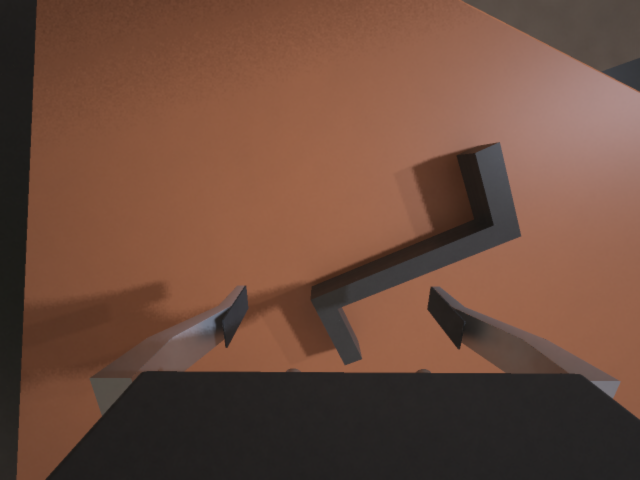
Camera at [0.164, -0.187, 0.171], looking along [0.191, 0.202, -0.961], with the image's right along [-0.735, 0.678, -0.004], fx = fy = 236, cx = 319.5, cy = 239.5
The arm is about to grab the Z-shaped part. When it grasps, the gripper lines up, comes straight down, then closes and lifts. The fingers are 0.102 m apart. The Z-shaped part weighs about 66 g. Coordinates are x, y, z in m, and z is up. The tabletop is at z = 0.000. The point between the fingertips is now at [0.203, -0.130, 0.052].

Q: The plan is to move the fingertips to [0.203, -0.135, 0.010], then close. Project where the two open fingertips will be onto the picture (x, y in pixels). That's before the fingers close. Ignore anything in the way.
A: [259, 262] and [398, 263]

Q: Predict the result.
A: A finger hits the Z-shaped part on the way in.
